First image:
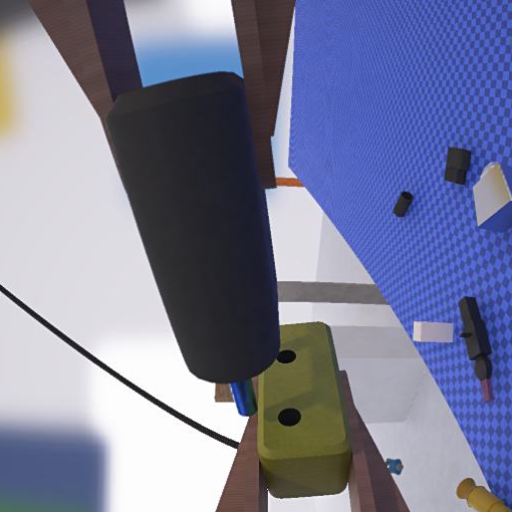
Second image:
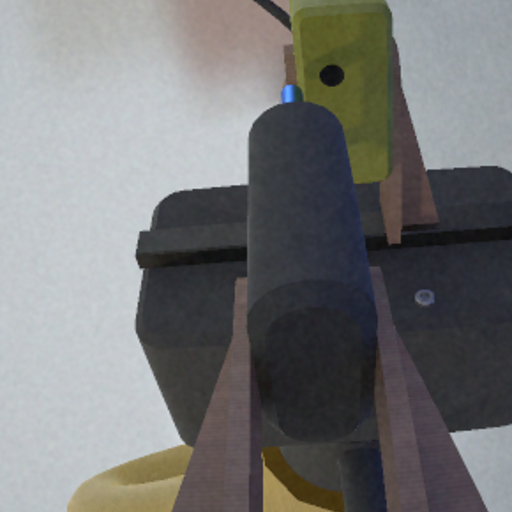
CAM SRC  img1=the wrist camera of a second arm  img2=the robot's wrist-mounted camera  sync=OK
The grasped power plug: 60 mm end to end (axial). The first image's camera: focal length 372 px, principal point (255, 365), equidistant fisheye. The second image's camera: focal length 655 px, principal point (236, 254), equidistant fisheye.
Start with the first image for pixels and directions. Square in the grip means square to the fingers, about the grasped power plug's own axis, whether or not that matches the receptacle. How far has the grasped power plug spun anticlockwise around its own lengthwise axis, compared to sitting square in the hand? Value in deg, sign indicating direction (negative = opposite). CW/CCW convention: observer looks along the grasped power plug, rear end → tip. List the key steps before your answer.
Across its tip, its midline runs from (239, 377) to (258, 375)
Square in the fingers, that would run from (239, 377) to (258, 375)
So it's rolled about 0°
Answer: 0
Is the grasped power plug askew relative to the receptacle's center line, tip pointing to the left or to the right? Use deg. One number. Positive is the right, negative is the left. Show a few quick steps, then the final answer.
Tip at (249, 376)
50 mm back along its center line: (198, 141)
If it were straight, that would be at (197, 140)
The difference has a component of 1.3 px to the right
At about 6.74 px/mm, that's 1.3 / 6.74 = 0.2 mm
Its rear end leans asin(0.2 / 50) = 0° that way
Answer: 0
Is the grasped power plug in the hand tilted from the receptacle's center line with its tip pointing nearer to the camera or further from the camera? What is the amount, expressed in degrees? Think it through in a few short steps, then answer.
If it were straight, the grasped power plug would be seen about 46° from end-on
It's seen about 44° from end-on
Its rear end leans 46 - 44 = 2° nearer to the camera, so its tip points further from the camera
Answer: 2° further
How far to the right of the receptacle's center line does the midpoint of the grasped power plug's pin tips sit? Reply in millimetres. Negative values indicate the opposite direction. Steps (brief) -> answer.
Tip at (249, 376), receptacle at (287, 384)
Gap along the axis ≈ 4.4 mm
Pushed straight in, it lands at (252, 389)
Its miss has a component of 36.2 px to the left
Scale that way ≈ 4.38 px/mm
Offset = 36.2 / 4.38 = 8.3 mm
Answer: -8.3
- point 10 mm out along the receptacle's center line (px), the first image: (283, 351)
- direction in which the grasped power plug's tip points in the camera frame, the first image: [0.14, 0.70, 0.70]
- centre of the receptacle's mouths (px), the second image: (334, 116)
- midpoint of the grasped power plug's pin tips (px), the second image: (295, 133)
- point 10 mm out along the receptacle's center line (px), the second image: (339, 142)
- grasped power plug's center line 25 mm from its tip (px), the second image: (303, 215)
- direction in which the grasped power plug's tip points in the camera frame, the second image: [0.02, -0.70, 0.72]
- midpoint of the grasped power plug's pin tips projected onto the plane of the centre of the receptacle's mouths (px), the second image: (294, 122)
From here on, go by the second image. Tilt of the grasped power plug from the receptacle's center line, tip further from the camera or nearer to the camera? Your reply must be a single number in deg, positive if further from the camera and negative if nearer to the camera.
-1
